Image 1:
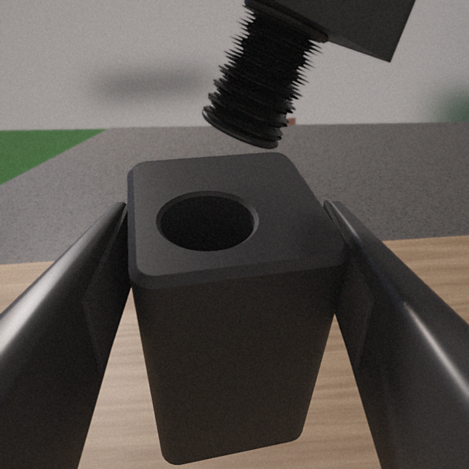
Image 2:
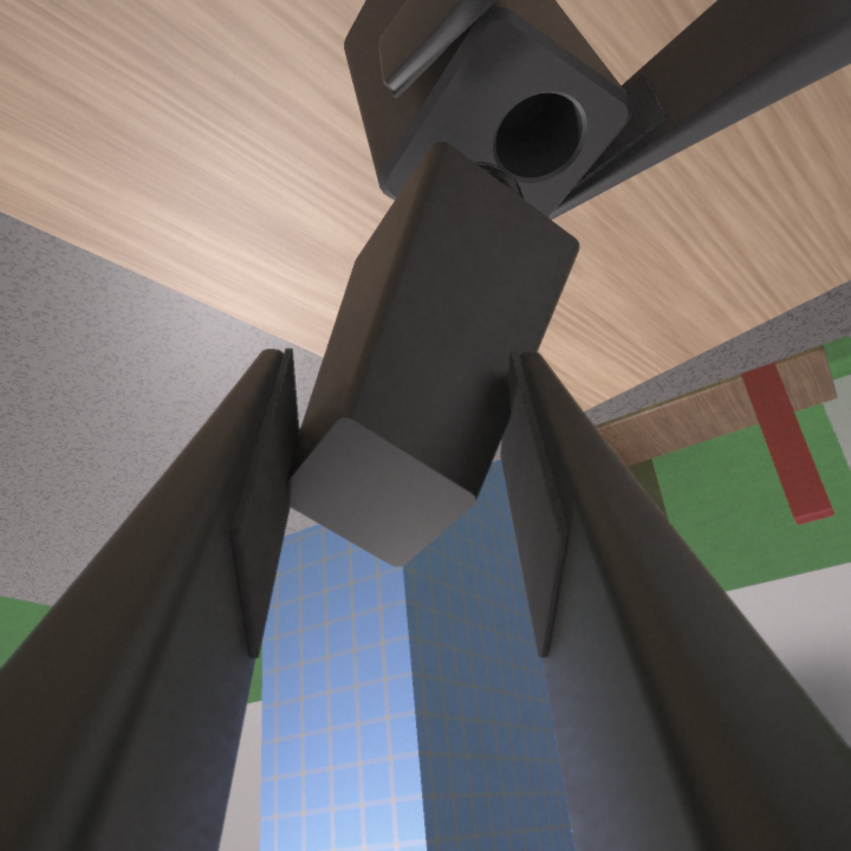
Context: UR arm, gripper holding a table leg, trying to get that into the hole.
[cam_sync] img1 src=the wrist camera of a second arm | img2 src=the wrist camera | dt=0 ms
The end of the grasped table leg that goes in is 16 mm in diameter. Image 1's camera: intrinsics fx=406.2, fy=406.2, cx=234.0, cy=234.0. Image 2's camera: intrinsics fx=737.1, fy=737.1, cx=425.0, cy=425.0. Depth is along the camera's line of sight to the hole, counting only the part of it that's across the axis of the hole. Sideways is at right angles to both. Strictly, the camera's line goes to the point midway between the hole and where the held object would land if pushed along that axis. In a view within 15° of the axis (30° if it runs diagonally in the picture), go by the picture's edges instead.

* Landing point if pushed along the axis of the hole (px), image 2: [469, 172]
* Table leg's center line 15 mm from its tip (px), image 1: [274, 49]
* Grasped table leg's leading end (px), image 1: [239, 131]
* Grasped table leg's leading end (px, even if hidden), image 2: [481, 203]
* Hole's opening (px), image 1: [207, 218]
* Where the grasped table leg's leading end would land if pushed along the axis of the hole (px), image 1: [237, 180]
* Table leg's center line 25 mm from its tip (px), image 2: [456, 271]
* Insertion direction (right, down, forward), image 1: [-0.03, 0.78, 0.62]
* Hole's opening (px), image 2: [540, 139]
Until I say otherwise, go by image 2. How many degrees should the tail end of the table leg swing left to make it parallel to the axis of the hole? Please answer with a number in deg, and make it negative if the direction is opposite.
-16
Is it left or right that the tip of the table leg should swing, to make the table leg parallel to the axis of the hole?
Left
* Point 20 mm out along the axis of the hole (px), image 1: [206, 106]
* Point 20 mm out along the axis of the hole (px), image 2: [573, 198]
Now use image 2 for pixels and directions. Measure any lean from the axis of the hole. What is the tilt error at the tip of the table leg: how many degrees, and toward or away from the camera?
18° away from the camera
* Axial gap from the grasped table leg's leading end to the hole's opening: 1.05 cm
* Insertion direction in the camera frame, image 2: [-0.18, -0.75, 0.64]
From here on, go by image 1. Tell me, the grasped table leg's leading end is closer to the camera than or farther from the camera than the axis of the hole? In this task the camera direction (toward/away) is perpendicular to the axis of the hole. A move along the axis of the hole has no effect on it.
Farther
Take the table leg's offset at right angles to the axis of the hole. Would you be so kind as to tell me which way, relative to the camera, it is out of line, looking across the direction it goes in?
Away from the camera
